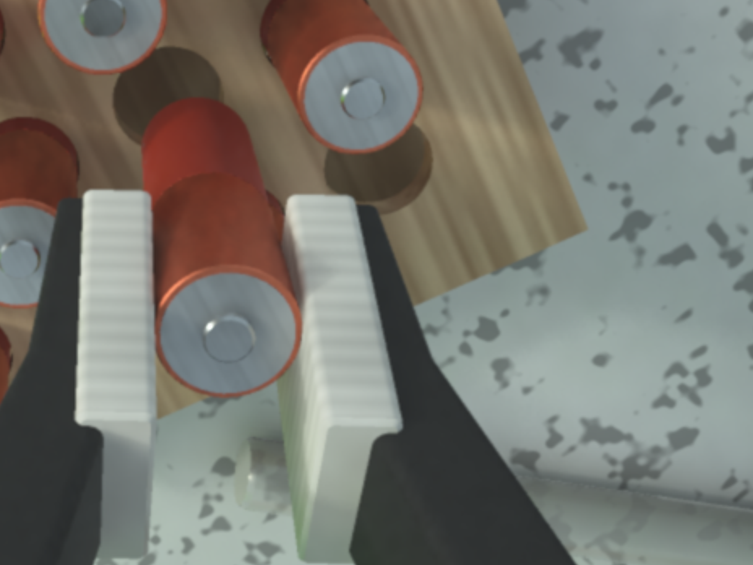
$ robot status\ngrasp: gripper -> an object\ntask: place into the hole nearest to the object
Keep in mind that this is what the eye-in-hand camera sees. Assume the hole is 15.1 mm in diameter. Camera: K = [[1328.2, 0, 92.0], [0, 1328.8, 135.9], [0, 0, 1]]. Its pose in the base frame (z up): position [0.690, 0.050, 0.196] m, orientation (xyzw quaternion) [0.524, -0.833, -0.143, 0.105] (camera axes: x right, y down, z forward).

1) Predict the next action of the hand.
Move the object 2.0 mm left and 4.6 mm to the near side. Then slide it straight in.
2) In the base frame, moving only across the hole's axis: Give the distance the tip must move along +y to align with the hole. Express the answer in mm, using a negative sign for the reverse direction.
1.1
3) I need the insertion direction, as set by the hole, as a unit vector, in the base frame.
[0.00, 0.00, -1.00]
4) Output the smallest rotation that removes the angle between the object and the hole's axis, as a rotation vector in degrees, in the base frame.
[2, -1, 0]
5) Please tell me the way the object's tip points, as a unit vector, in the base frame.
[-0.02, -0.03, -1.00]
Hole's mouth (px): (168, 100)
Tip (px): (196, 148)
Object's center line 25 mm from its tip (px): (209, 226)
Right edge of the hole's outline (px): (222, 86)
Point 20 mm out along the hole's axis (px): (181, 153)
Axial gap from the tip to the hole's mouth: 8.1 mm
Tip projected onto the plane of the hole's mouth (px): (190, 127)
